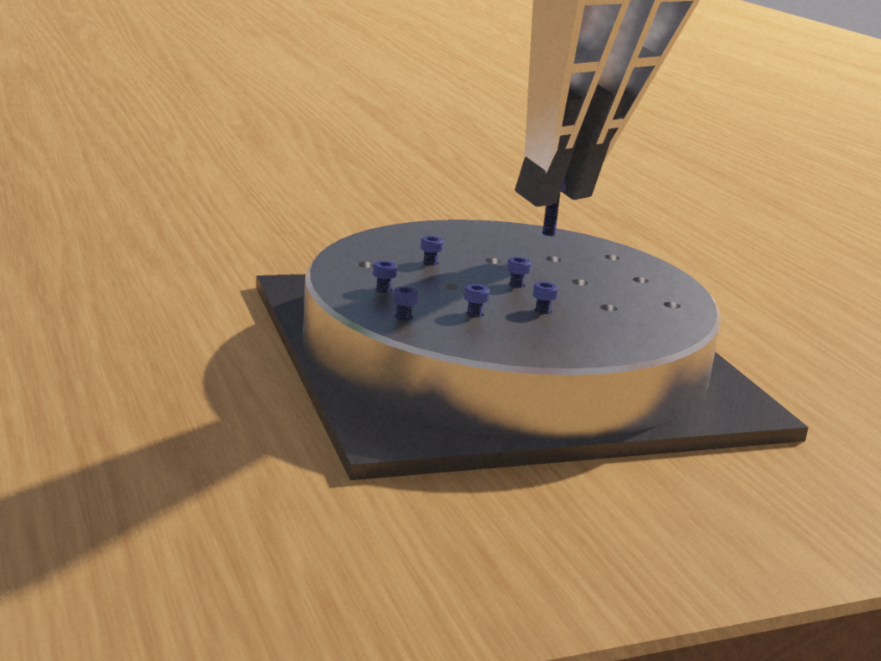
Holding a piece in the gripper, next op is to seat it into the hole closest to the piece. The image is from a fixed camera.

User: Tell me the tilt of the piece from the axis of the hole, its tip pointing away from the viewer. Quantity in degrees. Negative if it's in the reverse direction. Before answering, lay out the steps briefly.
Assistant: If it were straight, the piece would be seen about 72° from end-on
It's seen about 72° from end-on
Its rear end leans 72 - 72 = 0°
Answer: 0

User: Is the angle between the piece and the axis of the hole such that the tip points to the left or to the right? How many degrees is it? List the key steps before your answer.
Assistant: Tip at (548, 234)
10 mm back along its center line: (551, 207)
If it were straight, that would be at (552, 207)
The difference has a component of 0.1 px to the left
At about 2.86 px/mm, that's 0.1 / 2.86 = 0.0 mm
Its rear end leans asin(0.0 / 10) = 0° that way
Answer: 0 deg

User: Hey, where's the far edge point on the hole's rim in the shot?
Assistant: (553, 256)

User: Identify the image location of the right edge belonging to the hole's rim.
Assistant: (561, 260)

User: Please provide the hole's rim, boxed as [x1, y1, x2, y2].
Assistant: [545, 256, 561, 261]

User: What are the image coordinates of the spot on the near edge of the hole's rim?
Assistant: (553, 261)

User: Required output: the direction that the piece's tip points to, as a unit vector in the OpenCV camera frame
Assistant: [-0.08, 0.92, 0.39]

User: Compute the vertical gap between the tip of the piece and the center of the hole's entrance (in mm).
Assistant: 9.0

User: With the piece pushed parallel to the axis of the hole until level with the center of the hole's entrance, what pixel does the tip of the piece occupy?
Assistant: (545, 258)
